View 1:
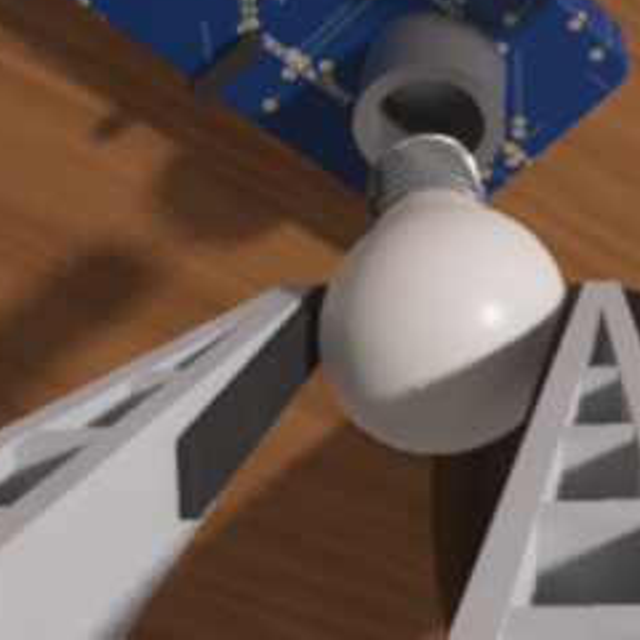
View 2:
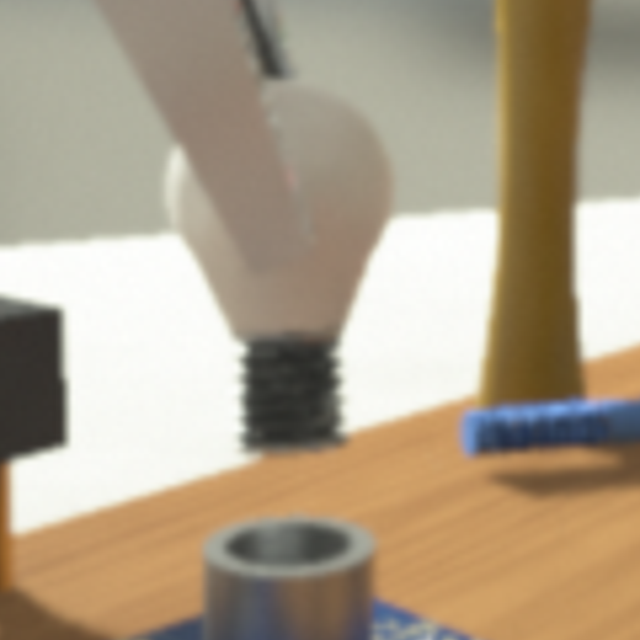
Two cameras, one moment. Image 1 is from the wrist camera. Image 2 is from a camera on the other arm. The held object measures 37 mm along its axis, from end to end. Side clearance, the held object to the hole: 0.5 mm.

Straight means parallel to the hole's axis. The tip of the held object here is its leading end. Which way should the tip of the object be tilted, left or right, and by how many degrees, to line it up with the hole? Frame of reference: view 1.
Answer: Right, 8 degrees

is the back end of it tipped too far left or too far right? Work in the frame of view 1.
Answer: right

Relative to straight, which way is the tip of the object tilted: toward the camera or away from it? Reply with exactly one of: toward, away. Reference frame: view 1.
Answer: away

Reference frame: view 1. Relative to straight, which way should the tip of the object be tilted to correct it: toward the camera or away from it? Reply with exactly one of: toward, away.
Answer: toward

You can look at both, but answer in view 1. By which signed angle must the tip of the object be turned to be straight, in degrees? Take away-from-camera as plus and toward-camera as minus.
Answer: -5°
